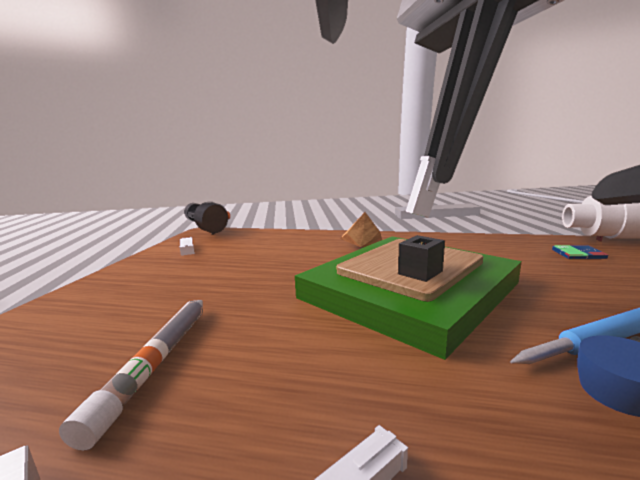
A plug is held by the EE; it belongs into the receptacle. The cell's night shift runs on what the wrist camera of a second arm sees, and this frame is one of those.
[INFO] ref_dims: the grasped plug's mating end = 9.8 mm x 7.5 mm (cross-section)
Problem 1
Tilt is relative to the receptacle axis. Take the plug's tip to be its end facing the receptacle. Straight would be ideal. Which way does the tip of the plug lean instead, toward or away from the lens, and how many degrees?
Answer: Toward the lens, 10.4°
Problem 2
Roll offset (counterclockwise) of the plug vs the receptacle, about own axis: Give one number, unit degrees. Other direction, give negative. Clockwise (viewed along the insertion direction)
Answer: -35.7
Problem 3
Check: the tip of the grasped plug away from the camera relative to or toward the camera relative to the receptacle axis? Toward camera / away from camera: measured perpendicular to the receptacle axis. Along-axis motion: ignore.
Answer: Toward
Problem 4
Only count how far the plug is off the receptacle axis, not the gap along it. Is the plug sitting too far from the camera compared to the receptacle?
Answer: No
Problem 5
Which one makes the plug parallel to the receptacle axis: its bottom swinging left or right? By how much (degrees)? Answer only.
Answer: 14.7° right
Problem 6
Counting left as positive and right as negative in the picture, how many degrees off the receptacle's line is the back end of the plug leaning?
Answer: -14.7°
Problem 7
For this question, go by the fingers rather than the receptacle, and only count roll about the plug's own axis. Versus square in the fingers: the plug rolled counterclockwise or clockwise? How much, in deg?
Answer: 0.0°
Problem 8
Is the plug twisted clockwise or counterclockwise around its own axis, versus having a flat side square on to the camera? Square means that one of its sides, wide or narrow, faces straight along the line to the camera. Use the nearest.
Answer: Counterclockwise
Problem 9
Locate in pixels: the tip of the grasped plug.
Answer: [417, 214]
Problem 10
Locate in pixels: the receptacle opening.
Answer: [422, 241]
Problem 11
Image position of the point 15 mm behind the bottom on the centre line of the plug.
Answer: [426, 186]
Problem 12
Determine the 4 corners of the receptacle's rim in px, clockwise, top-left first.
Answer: [410, 242], [420, 237], [433, 240], [424, 244]
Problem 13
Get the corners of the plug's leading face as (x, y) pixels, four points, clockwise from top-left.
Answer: [405, 211], [421, 215], [428, 217], [412, 213]
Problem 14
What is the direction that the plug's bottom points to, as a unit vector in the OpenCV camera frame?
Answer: [-0.26, 0.95, 0.19]
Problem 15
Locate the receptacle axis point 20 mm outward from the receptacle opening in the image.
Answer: [424, 205]
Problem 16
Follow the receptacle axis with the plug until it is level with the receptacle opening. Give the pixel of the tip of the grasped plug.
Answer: [415, 244]
